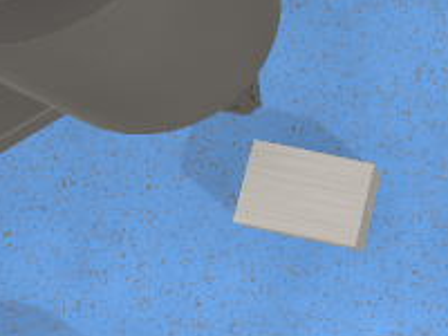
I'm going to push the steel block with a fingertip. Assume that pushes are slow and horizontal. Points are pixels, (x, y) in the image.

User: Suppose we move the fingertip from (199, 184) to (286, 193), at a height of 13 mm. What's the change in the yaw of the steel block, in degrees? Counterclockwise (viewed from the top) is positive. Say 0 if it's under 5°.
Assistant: 0

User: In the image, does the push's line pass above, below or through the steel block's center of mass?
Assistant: Through it

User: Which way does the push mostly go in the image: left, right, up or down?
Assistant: right
